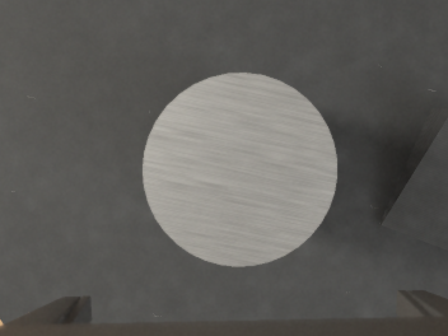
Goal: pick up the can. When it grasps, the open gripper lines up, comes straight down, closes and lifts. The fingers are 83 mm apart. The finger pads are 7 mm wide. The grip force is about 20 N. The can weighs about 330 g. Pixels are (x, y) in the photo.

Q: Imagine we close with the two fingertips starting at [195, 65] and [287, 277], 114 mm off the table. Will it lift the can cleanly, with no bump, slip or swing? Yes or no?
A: Yes
